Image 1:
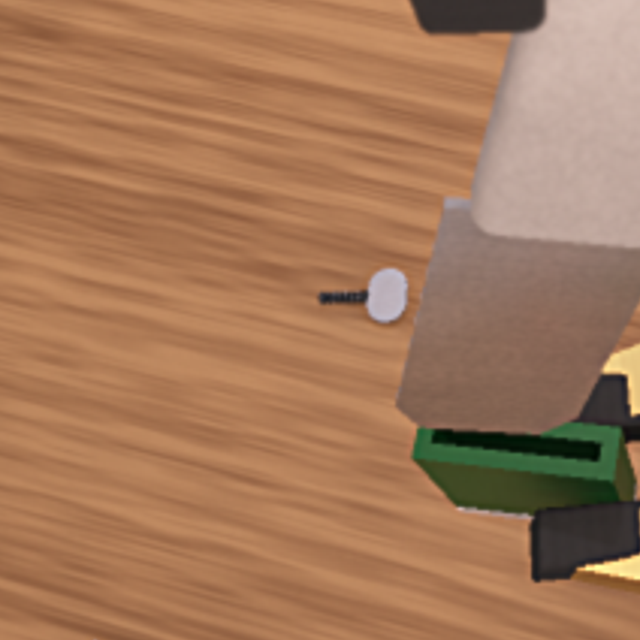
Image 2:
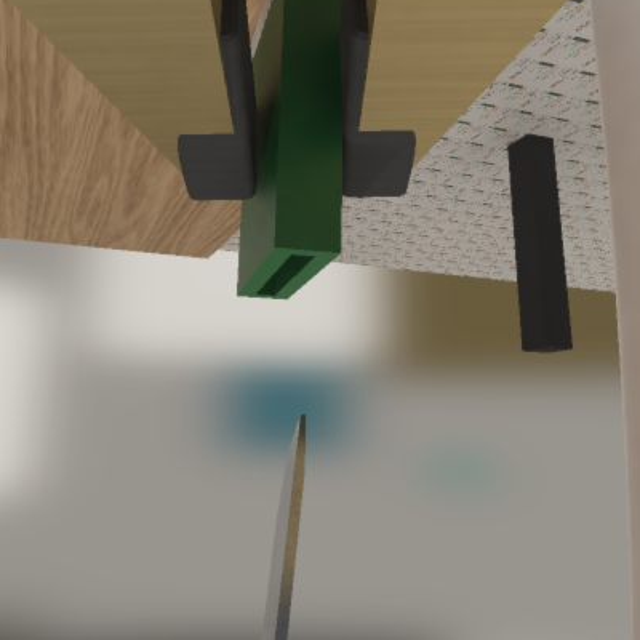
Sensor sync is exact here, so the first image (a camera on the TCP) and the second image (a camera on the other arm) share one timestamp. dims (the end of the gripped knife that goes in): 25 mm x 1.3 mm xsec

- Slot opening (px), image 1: (516, 442)
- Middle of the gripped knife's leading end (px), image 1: (479, 428)
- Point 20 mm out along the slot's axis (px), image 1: (497, 410)
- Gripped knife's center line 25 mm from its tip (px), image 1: (506, 360)
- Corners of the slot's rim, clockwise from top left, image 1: (434, 423), (602, 442), (599, 462), (430, 443)
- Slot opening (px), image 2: (281, 277)
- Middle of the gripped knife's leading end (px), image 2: (296, 435)
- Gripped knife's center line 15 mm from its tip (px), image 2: (282, 556)
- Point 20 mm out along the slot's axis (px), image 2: (276, 426)
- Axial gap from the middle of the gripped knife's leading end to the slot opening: 21.0 mm
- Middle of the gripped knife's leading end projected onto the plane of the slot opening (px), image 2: (300, 281)
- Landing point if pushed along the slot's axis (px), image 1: (501, 461)
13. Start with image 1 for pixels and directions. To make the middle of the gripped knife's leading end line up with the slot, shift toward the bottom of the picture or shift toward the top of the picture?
Up
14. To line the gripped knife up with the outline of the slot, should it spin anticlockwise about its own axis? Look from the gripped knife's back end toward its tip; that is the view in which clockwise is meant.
No
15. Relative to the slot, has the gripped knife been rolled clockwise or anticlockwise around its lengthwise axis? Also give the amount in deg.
Anticlockwise, 8°
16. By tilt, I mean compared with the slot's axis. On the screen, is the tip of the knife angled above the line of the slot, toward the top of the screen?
No
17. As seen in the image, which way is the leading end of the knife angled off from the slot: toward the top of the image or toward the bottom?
bottom
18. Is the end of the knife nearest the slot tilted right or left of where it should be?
left
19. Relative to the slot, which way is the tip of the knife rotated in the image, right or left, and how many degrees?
Left, 16 degrees
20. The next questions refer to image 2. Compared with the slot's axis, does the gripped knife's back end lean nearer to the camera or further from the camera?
Nearer
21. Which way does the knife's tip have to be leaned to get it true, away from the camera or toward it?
Toward
